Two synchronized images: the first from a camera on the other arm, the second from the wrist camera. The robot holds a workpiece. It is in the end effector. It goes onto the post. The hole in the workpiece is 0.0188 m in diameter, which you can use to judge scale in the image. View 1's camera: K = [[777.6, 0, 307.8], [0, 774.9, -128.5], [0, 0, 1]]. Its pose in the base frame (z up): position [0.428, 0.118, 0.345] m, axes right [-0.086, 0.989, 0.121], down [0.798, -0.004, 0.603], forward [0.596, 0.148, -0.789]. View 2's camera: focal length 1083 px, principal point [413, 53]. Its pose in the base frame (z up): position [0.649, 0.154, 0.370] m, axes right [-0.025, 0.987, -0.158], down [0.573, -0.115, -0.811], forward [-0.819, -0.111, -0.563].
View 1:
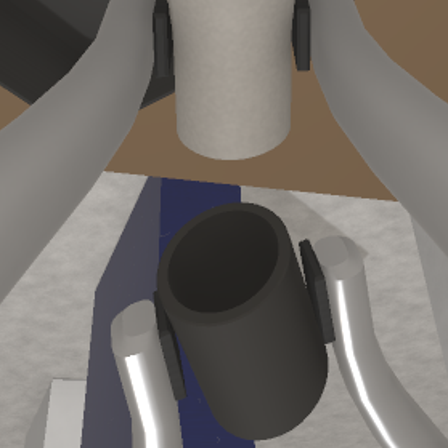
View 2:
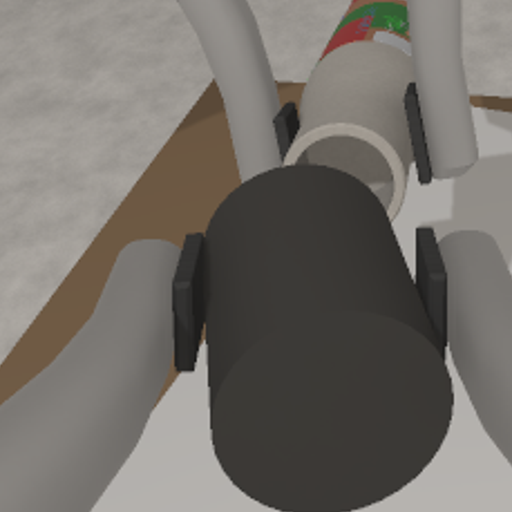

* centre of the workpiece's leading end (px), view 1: [223, 258]
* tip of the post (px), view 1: [234, 125]
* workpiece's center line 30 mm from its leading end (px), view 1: [265, 367]
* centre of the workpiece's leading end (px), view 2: [298, 249]
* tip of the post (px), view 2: [342, 184]
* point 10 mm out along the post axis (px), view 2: [333, 211]
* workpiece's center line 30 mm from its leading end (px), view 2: [333, 408]
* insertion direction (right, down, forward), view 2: [0.05, -0.24, 0.97]
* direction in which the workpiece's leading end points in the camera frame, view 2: [-0.21, -0.33, 0.92]
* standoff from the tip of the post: 24.3 mm
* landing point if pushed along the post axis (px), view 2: [325, 178]
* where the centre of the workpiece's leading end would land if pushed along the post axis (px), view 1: [220, 131]
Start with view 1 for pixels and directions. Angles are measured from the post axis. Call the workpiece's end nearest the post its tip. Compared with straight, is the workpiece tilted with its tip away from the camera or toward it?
It's tilted with its tip toward the camera.
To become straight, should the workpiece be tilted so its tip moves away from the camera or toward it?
It should be tilted so its tip moves away from the camera.
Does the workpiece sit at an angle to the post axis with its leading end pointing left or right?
left
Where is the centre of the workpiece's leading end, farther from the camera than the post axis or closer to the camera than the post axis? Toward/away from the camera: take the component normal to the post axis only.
closer
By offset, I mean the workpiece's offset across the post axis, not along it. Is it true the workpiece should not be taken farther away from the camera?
No
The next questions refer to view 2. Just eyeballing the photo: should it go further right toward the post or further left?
It should go further right.
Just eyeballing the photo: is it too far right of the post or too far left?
It's too far left.
